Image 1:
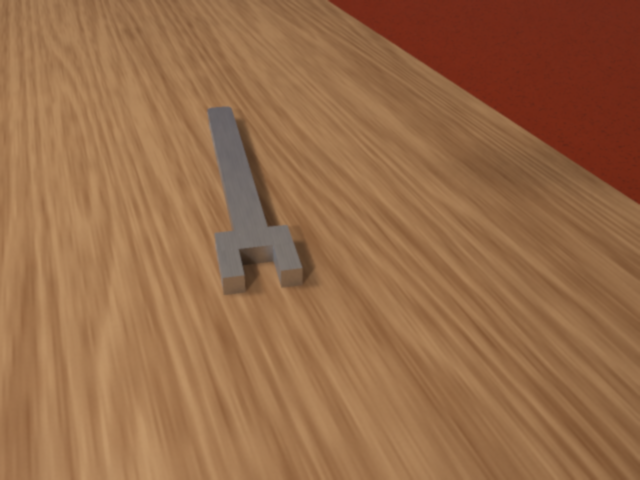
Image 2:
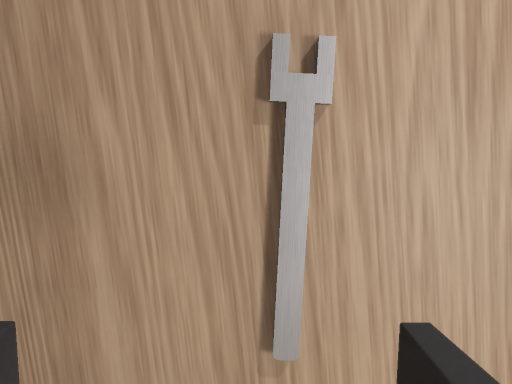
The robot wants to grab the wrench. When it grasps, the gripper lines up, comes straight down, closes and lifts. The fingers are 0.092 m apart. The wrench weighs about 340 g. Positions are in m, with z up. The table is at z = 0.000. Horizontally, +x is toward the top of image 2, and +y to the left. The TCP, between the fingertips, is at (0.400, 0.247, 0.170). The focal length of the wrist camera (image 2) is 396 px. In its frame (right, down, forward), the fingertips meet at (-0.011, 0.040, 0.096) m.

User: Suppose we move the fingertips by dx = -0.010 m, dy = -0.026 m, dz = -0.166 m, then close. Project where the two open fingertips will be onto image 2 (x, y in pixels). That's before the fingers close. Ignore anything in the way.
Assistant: (205, 237) and (344, 238)

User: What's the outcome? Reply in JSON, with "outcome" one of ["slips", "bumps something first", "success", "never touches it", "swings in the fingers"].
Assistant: {"outcome": "success"}
